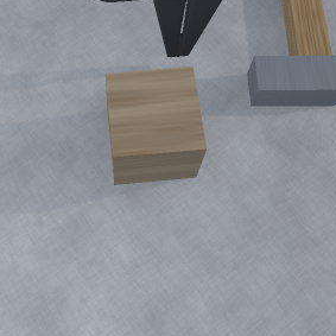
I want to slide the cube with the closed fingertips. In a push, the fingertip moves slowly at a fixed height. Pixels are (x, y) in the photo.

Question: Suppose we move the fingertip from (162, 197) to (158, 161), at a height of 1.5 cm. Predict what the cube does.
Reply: It slides along with almost no turn.
